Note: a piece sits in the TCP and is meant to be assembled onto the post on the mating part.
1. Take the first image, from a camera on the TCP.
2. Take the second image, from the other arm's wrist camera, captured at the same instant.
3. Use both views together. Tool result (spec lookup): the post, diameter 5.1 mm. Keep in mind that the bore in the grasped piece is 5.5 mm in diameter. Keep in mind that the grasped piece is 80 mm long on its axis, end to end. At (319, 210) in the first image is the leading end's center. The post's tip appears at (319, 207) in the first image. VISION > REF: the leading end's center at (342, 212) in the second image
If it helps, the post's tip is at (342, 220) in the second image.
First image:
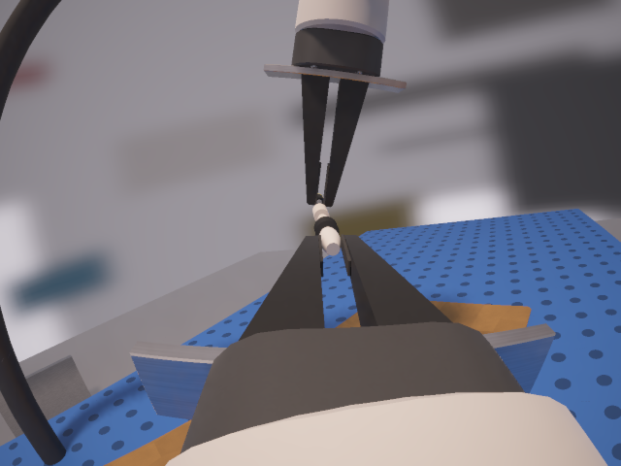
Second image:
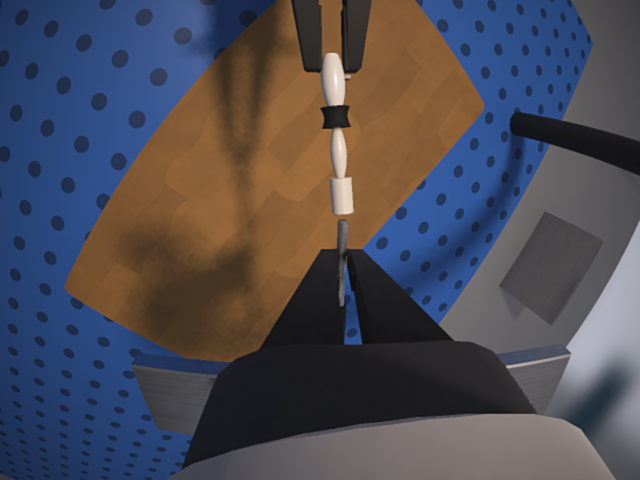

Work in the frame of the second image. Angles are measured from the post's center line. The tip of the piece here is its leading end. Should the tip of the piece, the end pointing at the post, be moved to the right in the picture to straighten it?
No
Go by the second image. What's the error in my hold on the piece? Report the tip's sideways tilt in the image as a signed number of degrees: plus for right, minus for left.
6°
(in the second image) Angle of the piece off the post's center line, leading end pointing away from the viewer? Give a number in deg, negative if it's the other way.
-7
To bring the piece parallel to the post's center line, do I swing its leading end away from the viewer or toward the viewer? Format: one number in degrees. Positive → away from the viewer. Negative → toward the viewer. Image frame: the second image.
7
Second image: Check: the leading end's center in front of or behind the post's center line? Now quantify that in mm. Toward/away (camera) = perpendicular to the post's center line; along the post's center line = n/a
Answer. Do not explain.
behind, 2 mm
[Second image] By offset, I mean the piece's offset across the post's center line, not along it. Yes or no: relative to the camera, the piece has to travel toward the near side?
Yes
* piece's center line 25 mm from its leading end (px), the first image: (322, 219)
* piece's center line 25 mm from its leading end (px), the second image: (339, 163)
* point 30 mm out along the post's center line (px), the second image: (344, 161)
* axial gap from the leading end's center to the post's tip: 3 mm
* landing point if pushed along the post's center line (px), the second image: (342, 219)
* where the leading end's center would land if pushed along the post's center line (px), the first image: (319, 209)
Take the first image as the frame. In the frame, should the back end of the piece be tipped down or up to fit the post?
up
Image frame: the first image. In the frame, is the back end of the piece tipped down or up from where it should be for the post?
down
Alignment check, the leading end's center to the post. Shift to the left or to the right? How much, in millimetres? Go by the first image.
0 mm
